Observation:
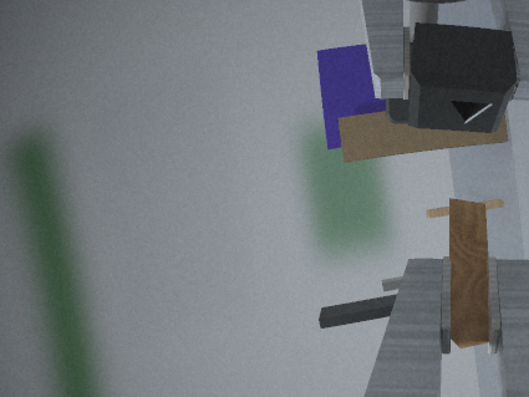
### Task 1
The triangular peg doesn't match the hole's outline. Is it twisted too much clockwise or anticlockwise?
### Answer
clockwise

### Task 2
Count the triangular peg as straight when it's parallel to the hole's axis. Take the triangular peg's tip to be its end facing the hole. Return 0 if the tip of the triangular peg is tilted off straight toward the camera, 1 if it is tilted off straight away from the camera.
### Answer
1

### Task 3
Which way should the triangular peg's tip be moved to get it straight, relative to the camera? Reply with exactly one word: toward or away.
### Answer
toward

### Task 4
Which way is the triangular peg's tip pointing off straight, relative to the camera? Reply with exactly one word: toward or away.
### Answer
away

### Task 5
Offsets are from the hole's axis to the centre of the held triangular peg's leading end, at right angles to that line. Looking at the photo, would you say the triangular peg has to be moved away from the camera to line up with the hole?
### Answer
No

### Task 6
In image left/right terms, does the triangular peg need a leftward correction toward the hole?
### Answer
No

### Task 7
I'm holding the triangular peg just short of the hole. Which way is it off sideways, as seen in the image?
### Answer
Left.
